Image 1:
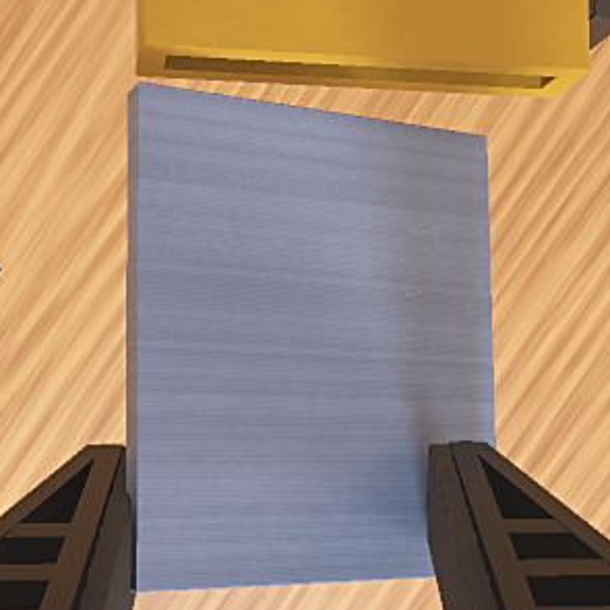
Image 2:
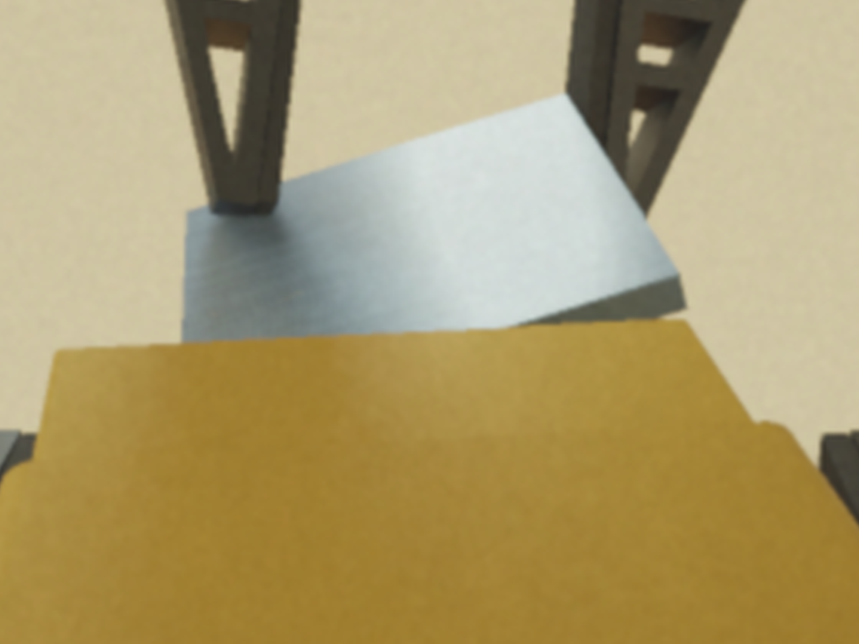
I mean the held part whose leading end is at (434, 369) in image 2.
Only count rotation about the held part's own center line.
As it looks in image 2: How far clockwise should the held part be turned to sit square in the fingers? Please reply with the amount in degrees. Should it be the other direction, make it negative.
+26
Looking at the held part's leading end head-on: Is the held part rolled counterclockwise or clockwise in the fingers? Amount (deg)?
counterclockwise, 26°
